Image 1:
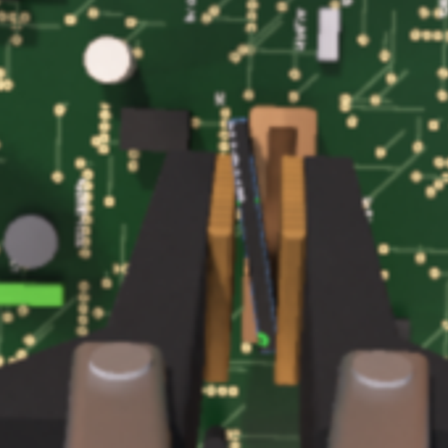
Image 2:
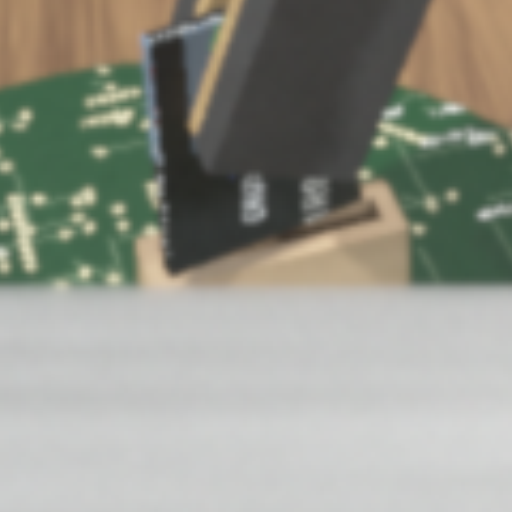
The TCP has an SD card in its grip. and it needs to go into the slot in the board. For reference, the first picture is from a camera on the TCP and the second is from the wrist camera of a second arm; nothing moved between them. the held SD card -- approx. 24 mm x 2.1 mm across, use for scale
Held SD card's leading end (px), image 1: (254, 213)
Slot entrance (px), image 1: (279, 226)
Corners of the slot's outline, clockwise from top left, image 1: (268, 126), (297, 127), (289, 326), (260, 325)
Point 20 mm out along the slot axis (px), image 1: (279, 243)
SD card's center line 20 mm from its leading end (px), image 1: (253, 226)
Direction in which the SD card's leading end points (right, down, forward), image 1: [-0.05, -0.03, 1.00]
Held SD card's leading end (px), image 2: (264, 234)
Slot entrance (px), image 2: (272, 233)
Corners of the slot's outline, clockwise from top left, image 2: (159, 248), (372, 197), (383, 219), (167, 272)
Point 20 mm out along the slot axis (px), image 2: (268, 96)
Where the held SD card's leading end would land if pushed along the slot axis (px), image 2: (265, 256)
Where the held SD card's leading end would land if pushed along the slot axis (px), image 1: (255, 211)
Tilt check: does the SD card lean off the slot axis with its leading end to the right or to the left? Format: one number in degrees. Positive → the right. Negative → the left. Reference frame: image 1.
-1
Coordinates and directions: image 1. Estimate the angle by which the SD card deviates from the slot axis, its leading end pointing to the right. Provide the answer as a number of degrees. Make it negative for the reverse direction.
-1
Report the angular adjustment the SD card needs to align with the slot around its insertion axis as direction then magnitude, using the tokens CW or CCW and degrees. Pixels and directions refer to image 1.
CW 10
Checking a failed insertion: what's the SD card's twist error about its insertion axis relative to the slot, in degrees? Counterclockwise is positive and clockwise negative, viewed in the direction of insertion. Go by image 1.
10°
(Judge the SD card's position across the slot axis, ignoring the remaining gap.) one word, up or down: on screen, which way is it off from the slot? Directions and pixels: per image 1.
up
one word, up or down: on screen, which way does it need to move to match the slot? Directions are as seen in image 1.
down
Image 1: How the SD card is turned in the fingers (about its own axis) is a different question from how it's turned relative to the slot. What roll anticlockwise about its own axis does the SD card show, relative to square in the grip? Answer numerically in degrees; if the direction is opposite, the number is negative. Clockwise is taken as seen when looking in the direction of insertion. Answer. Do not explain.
10
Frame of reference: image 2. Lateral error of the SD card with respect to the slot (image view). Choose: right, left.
Left
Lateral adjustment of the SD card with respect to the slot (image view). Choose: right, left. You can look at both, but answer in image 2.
Right
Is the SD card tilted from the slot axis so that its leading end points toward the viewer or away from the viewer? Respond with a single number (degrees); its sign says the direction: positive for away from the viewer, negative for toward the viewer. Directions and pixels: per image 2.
0
